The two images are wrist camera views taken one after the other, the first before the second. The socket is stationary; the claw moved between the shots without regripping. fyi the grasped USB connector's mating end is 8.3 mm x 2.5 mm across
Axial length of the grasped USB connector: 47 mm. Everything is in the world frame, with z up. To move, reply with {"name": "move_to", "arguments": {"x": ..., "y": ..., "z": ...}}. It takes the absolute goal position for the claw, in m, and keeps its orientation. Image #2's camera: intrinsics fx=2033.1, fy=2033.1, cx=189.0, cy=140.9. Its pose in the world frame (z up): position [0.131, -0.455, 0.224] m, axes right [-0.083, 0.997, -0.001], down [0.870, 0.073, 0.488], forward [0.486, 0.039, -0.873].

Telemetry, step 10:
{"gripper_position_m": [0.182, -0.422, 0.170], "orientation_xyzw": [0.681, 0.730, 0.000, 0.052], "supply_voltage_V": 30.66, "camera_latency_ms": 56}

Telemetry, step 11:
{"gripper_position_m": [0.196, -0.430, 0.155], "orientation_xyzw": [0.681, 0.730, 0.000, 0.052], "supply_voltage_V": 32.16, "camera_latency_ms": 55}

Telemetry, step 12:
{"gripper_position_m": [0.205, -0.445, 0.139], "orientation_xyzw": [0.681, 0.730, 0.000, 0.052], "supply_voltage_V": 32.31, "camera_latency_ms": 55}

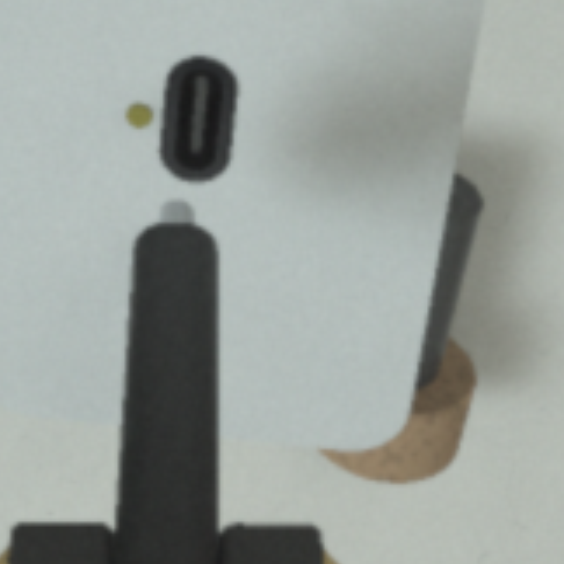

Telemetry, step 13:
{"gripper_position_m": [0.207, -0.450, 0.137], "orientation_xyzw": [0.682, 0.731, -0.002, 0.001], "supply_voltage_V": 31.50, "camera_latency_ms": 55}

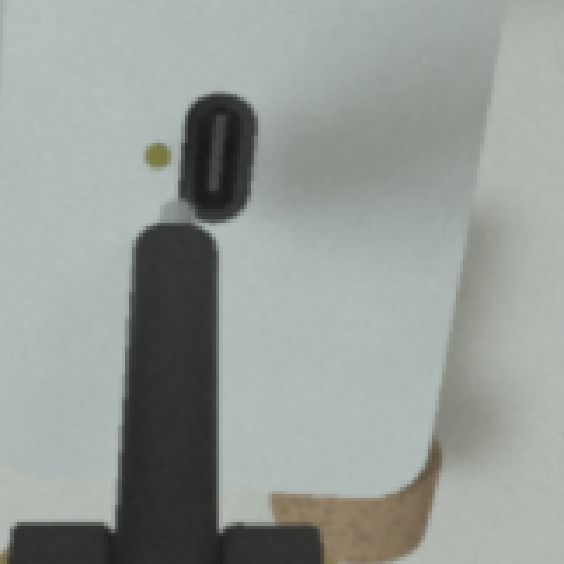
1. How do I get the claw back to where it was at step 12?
{"name": "move_to", "arguments": {"x": 0.205, "y": -0.445, "z": 0.139}}

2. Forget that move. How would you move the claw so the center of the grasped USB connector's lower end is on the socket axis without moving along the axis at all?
{"name": "move_to", "arguments": {"x": 0.204, "y": -0.447, "z": 0.137}}
